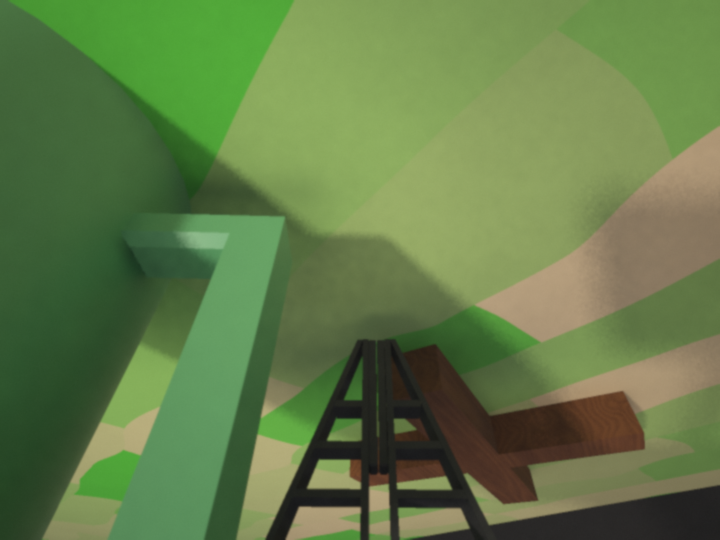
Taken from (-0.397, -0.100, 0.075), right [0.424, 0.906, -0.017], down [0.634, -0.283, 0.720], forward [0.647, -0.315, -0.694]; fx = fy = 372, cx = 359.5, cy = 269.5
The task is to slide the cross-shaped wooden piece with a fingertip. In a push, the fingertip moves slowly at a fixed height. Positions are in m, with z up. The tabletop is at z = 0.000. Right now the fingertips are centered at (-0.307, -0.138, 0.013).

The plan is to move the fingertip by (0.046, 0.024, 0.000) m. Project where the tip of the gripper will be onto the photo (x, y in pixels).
(488, 395)

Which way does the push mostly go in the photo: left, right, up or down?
right

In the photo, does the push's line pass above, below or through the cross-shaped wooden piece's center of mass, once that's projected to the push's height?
Above it

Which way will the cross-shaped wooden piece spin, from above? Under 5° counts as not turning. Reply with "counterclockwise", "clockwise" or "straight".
clockwise

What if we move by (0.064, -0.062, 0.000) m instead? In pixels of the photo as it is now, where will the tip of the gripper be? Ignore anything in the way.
(308, 443)

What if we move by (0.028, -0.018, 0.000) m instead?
(360, 394)

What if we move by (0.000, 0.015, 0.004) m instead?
(425, 347)
